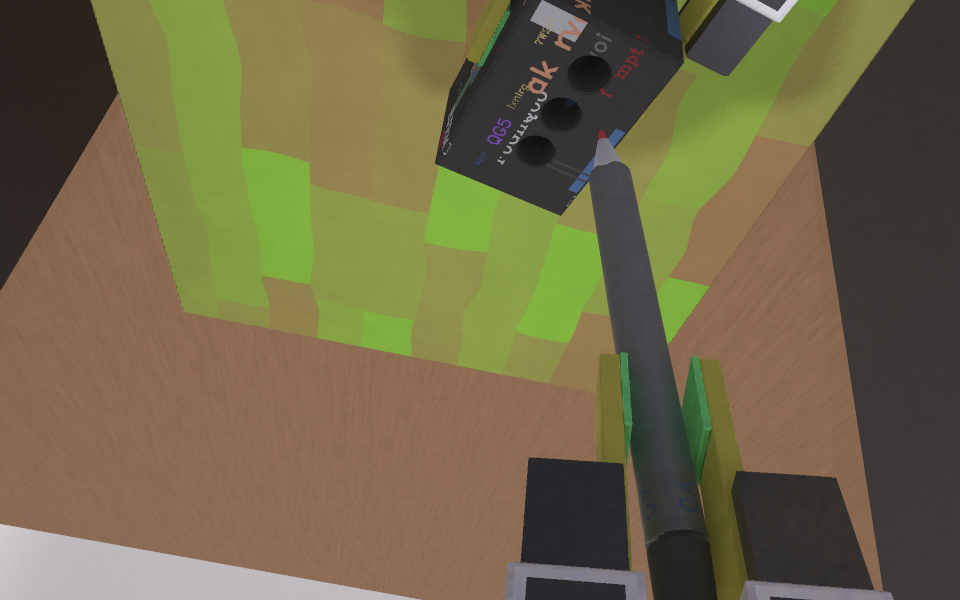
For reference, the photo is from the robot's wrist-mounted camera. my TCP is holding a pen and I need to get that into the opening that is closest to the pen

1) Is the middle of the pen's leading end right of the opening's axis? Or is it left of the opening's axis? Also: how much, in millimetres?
3.2 mm right
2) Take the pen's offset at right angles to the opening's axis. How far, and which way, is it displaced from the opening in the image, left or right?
3.2 mm right
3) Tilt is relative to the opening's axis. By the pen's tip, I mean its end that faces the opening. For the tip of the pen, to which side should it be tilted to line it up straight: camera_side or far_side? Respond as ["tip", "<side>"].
["tip", "camera_side"]
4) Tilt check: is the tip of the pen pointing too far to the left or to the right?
left
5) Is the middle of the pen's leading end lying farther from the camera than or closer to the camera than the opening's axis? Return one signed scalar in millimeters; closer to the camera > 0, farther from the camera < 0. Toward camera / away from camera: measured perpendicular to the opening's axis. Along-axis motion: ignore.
-3.2
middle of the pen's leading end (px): x=601, y=131
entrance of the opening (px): x=589, y=75
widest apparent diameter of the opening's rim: 44 px
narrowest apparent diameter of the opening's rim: 37 px
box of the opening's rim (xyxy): [567, 56, 610, 93]
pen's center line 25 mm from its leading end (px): x=613, y=198
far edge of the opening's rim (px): x=589, y=93
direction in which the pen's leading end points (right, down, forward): [-0.01, -0.75, 0.66]
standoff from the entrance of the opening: 19.1 mm
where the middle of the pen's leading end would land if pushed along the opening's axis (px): x=601, y=85
